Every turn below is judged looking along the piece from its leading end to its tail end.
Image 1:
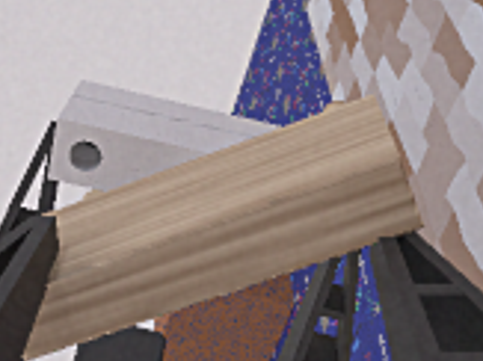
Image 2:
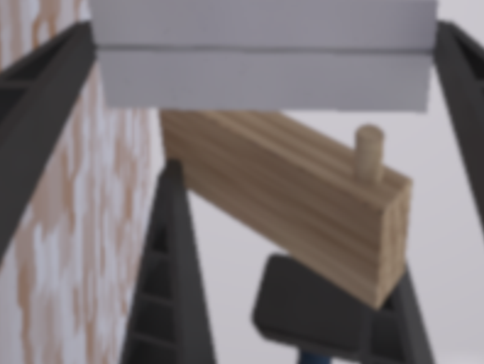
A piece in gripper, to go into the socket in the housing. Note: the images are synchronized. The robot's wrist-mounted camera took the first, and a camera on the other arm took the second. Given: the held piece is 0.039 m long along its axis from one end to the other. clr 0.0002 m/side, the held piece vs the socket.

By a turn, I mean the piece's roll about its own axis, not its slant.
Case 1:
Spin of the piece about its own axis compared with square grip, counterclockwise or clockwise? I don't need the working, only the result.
clockwise

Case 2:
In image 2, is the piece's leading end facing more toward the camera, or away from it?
toward

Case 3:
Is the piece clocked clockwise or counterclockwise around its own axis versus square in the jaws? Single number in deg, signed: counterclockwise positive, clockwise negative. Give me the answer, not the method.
-21
